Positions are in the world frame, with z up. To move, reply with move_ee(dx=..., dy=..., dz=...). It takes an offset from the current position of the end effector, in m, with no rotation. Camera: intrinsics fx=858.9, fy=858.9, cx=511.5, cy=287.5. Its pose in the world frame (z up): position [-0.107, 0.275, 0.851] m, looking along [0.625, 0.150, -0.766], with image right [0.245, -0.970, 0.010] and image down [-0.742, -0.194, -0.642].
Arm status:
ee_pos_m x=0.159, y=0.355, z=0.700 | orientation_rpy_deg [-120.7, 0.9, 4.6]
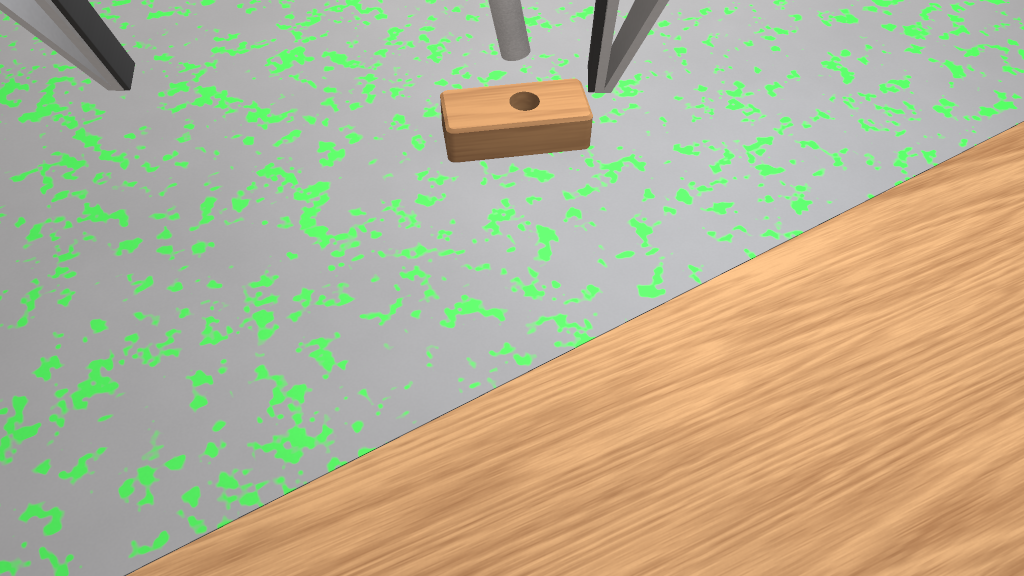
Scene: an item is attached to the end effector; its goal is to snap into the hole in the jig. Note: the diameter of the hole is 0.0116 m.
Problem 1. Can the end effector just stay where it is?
move_ee(dx=0.000, dy=0.000, dz=0.000)
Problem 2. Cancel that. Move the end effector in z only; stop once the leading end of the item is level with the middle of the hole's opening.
move_ee(dx=0.000, dy=0.000, dz=-0.015)
